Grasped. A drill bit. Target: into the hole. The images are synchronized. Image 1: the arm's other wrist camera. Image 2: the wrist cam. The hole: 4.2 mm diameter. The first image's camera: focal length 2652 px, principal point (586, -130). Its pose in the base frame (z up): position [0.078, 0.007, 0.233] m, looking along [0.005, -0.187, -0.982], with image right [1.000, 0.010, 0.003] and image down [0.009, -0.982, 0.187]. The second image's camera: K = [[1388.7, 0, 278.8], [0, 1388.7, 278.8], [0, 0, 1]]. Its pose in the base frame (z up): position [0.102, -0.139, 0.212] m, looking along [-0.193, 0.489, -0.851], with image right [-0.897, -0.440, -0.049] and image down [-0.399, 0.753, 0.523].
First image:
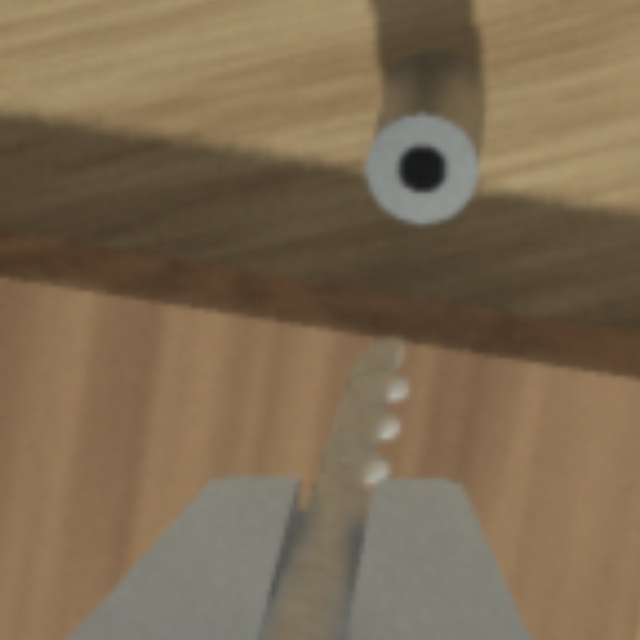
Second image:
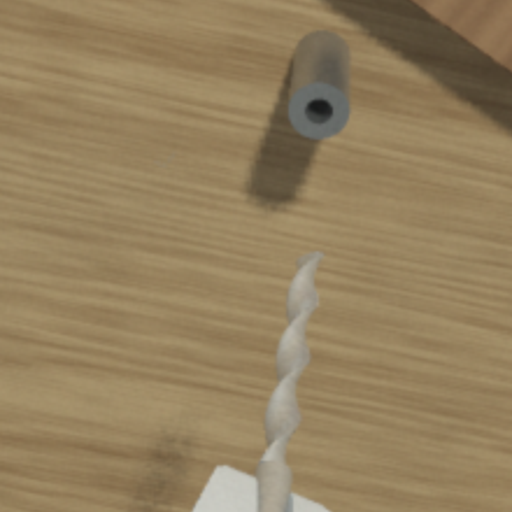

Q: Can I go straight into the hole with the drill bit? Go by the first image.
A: Not yet. Swing the drill bit's rear end 9 degrees farther from the camera, pivoting on its leading end. Then slide it straight in.
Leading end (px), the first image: (385, 362)
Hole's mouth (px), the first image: (422, 169)
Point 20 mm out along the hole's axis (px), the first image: (407, 248)
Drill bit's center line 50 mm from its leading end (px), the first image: (317, 593)
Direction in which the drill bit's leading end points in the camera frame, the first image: [-0.01, -0.04, 1.00]
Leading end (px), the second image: (310, 259)
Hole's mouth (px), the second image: (318, 111)
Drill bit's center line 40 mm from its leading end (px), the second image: (269, 501)
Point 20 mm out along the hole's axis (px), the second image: (315, 172)
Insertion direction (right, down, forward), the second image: [0.05, -0.52, 0.85]
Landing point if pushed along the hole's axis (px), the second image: (318, 111)
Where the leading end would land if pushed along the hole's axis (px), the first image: (422, 168)
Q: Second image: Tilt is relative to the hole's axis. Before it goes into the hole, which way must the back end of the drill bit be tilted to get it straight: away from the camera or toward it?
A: The back end must be tilted 8° toward the camera.
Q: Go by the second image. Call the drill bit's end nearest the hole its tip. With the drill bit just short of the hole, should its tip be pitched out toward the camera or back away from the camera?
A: Back away from the camera
